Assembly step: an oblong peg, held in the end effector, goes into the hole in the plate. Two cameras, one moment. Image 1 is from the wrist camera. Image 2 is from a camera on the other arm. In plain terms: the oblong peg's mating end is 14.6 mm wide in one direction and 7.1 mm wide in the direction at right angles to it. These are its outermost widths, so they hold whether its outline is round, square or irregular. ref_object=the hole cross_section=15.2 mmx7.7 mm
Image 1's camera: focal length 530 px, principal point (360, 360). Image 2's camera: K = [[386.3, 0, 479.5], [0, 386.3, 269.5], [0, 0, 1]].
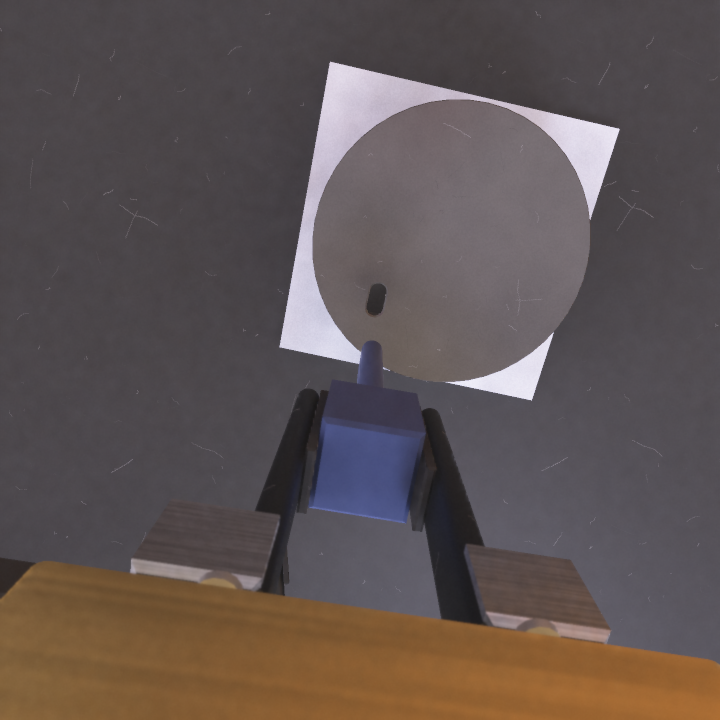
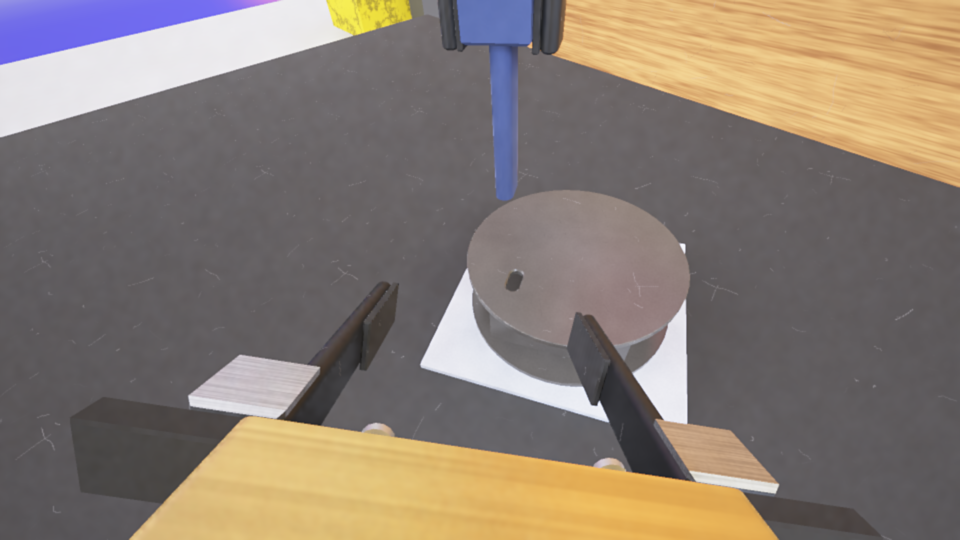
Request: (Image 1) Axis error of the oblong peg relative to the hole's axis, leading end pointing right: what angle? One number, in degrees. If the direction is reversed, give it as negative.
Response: 0
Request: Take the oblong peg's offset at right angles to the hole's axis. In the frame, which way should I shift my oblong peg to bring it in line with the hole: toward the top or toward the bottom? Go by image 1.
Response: top
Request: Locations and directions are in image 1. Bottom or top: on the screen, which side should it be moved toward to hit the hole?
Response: top
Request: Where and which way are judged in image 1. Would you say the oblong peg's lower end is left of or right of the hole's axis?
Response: Left
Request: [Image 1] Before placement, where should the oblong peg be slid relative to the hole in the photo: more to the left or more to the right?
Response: It should be slid more to the right.
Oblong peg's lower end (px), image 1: (370, 360)
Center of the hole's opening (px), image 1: (376, 299)
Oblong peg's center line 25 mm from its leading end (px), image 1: (369, 383)
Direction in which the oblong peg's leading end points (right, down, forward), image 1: [0.03, -0.27, 0.96]
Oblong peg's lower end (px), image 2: (507, 189)
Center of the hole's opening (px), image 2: (514, 280)
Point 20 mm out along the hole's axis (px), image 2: (514, 254)
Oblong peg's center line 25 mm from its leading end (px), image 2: (505, 132)
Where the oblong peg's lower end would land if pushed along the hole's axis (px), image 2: (508, 293)
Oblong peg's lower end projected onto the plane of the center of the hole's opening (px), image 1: (370, 320)
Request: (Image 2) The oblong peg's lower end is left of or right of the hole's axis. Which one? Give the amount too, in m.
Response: 0.0034 m left
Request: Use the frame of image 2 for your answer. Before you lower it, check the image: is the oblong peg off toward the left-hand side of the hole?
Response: Yes
